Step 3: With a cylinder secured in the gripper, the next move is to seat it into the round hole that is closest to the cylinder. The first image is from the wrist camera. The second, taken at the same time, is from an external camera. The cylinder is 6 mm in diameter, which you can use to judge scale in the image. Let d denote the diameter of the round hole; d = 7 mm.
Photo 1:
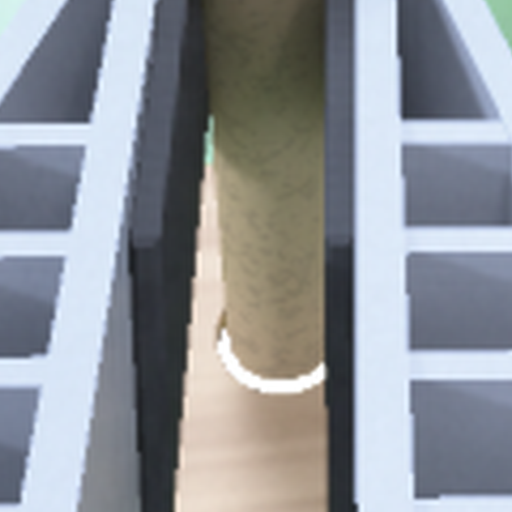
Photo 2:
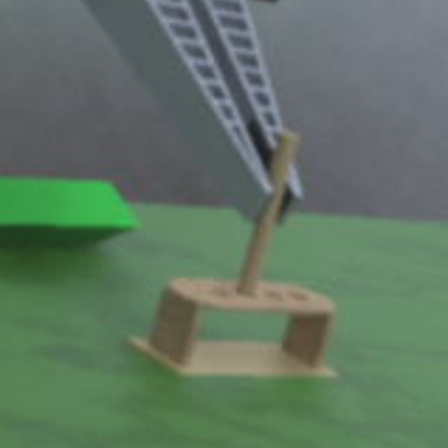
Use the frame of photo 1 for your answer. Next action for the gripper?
It's lined up and straight, so guide it straight in.
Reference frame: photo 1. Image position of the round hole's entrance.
(281, 335)
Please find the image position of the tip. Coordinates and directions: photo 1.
(281, 335)
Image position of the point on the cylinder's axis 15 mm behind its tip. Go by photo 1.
(274, 186)
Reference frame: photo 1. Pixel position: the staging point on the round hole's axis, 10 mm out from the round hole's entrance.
(278, 238)
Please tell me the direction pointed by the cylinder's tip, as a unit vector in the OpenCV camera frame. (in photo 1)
[-0.07, 0.58, 0.81]
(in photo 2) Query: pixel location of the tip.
(245, 292)
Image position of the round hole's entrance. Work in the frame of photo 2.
(245, 293)
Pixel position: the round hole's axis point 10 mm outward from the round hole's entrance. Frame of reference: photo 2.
(254, 262)
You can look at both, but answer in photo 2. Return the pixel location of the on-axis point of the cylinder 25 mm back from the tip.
(266, 215)
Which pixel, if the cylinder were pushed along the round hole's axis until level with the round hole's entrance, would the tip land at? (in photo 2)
(245, 293)
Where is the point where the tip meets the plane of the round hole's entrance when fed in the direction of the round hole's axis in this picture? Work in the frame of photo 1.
(281, 336)
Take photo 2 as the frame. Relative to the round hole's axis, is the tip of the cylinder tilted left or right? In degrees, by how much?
0°
